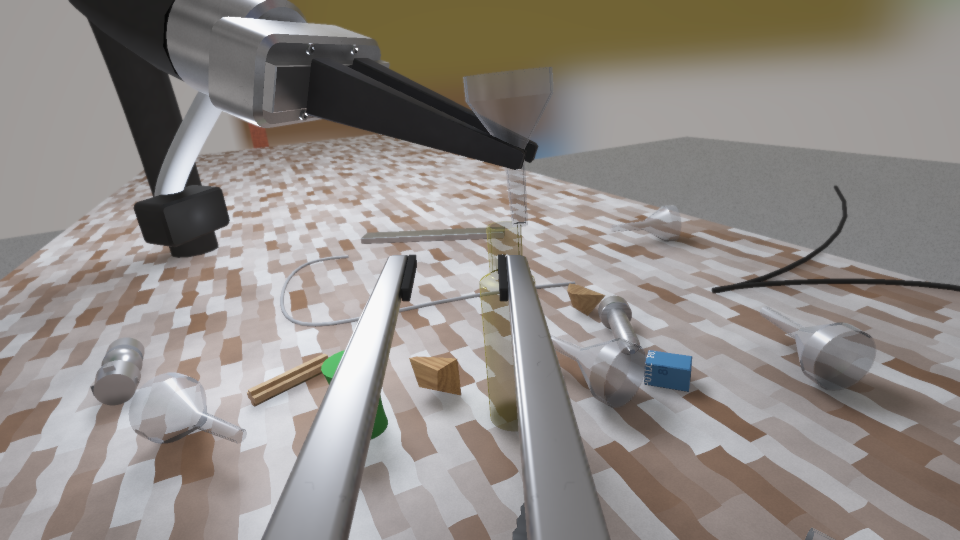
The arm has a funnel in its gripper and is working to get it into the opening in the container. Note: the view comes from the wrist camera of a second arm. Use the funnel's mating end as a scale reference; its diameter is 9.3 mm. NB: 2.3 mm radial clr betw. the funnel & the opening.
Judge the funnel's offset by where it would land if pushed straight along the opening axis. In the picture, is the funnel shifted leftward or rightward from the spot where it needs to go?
It's shifted rightward.
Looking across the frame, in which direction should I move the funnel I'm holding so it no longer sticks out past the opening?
To the left.
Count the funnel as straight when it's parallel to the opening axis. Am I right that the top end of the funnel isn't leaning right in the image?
Yes
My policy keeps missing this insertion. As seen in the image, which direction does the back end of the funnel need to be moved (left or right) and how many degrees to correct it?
Right, 2 degrees
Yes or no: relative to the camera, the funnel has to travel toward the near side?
No
